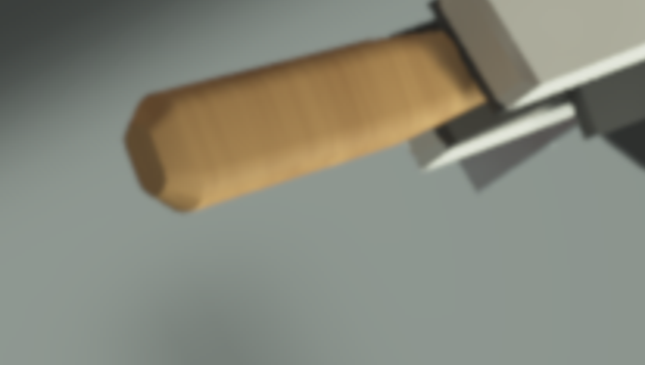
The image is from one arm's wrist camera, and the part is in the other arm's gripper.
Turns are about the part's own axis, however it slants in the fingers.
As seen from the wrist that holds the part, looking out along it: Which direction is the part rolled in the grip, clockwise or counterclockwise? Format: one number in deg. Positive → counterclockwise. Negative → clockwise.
+11

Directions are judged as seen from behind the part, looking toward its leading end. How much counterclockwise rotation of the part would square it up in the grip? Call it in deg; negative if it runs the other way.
-11

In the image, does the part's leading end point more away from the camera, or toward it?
toward
